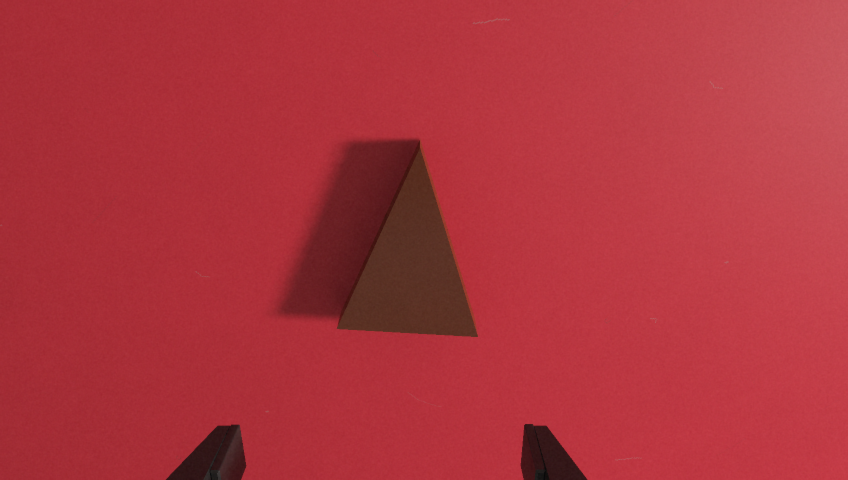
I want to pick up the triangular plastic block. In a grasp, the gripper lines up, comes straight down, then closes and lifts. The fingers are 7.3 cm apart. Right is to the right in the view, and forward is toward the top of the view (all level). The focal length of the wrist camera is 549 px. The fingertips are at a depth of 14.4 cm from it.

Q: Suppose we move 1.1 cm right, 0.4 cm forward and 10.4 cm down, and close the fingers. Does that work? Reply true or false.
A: true
